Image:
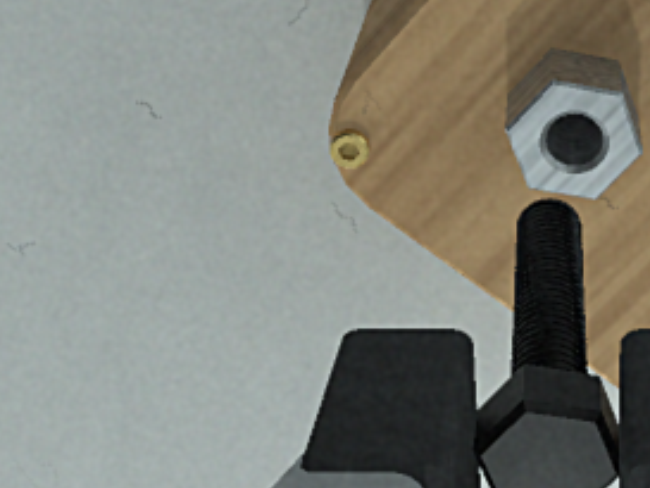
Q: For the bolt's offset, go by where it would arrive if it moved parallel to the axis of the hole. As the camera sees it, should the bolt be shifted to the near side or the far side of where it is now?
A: the far side
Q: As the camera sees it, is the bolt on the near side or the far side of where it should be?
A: the near side
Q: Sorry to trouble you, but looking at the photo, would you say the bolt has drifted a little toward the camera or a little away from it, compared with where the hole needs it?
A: toward
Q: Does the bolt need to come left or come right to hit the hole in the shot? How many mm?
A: Right, 2.6 mm
